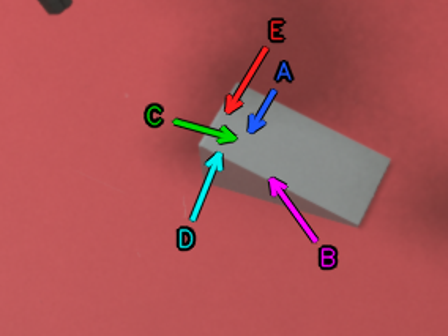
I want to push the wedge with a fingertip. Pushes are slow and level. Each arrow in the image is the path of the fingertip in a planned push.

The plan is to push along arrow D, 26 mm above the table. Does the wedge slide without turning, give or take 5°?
No.
